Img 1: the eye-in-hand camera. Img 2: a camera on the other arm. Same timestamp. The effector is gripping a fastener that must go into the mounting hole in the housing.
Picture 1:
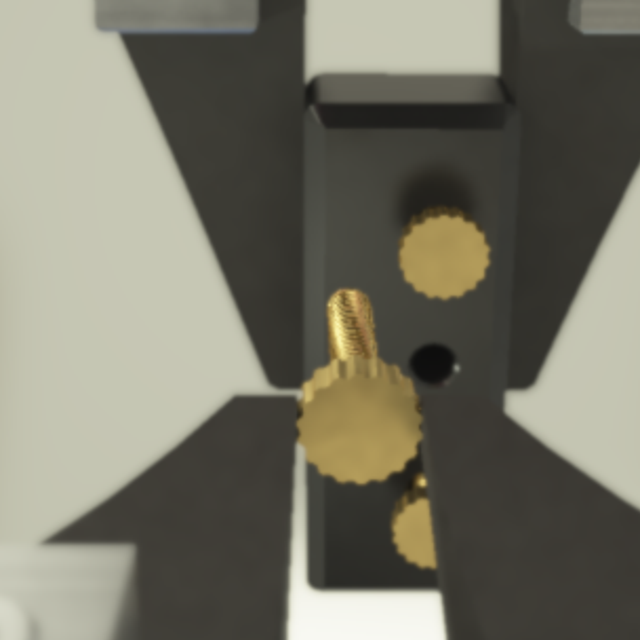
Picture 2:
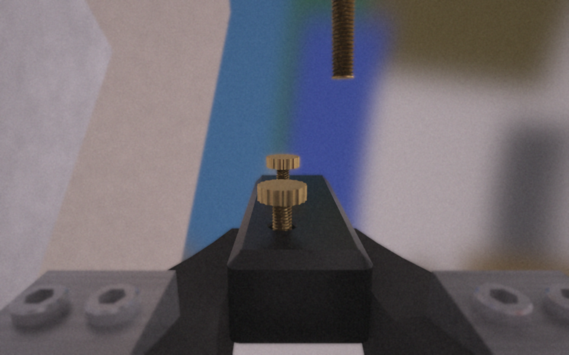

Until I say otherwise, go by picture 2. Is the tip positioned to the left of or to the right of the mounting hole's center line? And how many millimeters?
Right, 11.8 mm

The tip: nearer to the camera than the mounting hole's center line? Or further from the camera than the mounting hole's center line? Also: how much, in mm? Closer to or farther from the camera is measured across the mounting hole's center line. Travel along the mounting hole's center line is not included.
Nearer, 19.5 mm

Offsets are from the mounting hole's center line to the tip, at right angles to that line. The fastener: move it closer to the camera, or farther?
Farther

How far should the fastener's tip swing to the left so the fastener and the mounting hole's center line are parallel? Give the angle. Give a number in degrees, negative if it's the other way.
2

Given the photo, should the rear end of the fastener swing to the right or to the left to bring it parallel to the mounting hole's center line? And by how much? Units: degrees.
Right, 2°

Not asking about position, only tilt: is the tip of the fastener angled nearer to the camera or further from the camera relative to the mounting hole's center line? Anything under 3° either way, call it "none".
none

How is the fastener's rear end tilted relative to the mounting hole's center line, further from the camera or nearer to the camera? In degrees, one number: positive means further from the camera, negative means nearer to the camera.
2
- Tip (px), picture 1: [349, 307]
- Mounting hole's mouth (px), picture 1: [433, 365]
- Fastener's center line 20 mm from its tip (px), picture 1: [359, 425]
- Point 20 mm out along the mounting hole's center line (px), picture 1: [448, 456]
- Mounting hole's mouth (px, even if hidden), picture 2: [282, 201]
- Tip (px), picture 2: [342, 78]
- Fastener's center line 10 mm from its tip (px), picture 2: [343, 16]
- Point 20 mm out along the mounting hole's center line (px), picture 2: [282, 118]
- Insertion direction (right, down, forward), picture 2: [0.00, 0.98, 0.22]
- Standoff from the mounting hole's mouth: 27.9 mm
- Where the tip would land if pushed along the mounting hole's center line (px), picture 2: [337, 231]
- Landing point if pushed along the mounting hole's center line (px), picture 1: [345, 202]
